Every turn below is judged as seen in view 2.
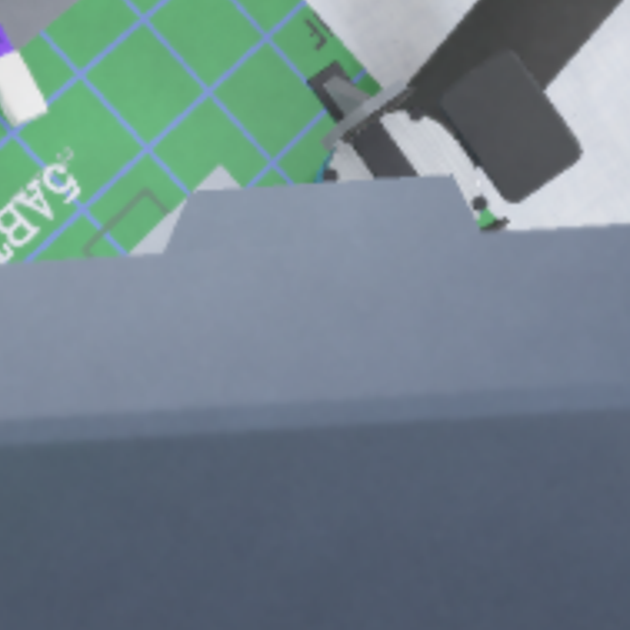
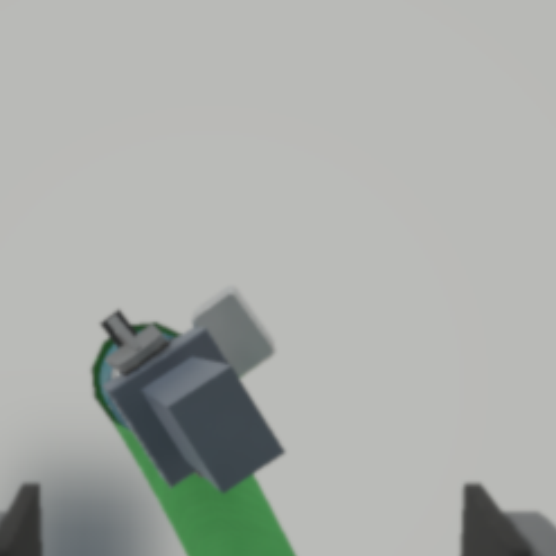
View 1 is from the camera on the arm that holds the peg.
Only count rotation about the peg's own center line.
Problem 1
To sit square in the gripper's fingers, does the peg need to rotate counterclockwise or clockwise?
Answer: Counterclockwise
